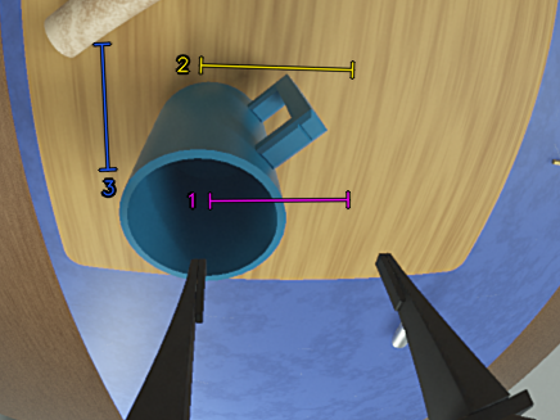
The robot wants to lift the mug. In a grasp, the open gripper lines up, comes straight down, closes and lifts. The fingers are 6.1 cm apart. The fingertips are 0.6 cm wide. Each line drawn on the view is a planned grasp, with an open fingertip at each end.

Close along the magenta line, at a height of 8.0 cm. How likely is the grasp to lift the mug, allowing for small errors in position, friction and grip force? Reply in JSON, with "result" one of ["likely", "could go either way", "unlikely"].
{"result": "likely"}
